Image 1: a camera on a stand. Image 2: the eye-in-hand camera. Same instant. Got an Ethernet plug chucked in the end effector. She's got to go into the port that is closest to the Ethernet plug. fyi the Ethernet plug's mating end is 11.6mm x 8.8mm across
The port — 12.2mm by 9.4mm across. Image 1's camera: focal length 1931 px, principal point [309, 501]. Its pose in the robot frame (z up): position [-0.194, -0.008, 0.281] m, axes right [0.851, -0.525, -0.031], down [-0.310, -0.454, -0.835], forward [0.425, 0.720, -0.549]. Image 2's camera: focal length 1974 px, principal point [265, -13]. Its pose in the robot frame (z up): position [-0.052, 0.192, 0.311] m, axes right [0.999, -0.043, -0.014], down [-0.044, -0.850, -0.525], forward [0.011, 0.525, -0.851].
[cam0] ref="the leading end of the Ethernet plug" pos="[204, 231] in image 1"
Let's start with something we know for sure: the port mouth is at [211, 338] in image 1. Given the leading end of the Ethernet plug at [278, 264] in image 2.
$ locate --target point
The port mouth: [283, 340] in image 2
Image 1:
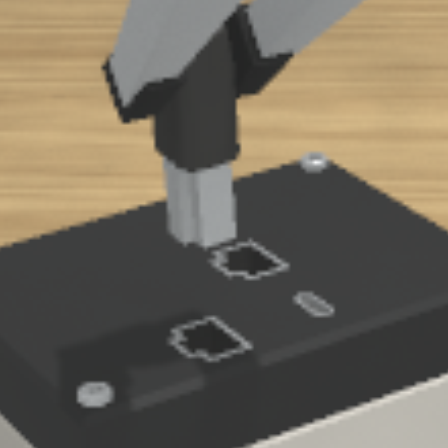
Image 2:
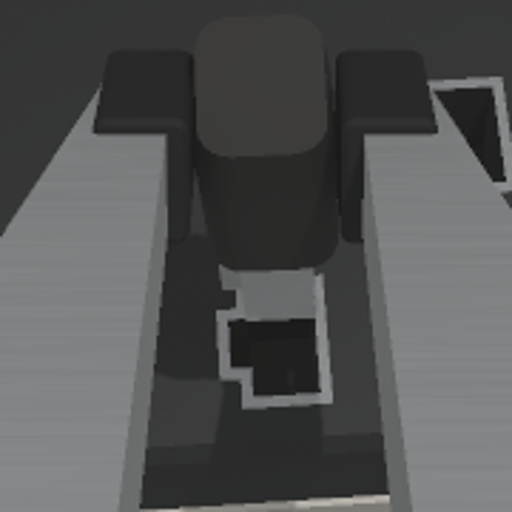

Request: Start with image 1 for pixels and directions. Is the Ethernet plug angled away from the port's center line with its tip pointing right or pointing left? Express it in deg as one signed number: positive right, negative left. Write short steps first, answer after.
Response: Tip at [204, 231]
20 mm back along its center line: [195, 125]
If it were straight, that would be at [197, 124]
The difference has a component of 2.2 px left
At about 5.84 px/mm, that's 2.2 / 5.84 = 0.4 mm
Its upper end leans asin(0.4 / 20) = 1° that way, so its tip points right
=> 1

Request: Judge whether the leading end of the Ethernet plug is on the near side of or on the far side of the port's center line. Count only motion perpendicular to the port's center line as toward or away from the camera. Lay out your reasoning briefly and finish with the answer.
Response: Image 1: tip at [204, 231], port at [211, 338]
Image 2: tip at [278, 264], port at [283, 340]
Let g be the gap along the axis, d the offset away from image 1's camera, and s the offset to the right in image 1
s ≈ 0.0 mm
In image 1 it looks 18.8 mm out along the axis: 0.88 g + 0.48 d = 18.8
In image 2 it looks 7.4 mm out along the axis: 0.37 g + 0.84 d - 0.4 s = 7.4
Solving: g = 21.8 mm, d = -0.8 mm
=> Near side

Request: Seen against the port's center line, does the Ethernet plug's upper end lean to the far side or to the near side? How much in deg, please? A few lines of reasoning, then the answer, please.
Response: If it were straight, the Ethernet plug would be seen about 65° from end-on
It's seen about 63° from end-on
Its upper end leans 65 - 63 = 2° to the near side, so its tip points to the far side
=> 2° to the near side
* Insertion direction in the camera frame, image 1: [0.03, 0.84, 0.55]
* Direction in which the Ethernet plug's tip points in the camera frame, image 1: [0.05, 0.81, 0.58]
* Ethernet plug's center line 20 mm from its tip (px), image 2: [269, 177]
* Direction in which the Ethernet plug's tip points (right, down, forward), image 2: [0.05, 0.50, 0.86]
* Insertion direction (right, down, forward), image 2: [0.01, 0.52, 0.85]
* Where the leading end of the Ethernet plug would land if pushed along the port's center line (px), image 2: [280, 346]
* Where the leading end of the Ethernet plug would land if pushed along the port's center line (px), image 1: [211, 340]
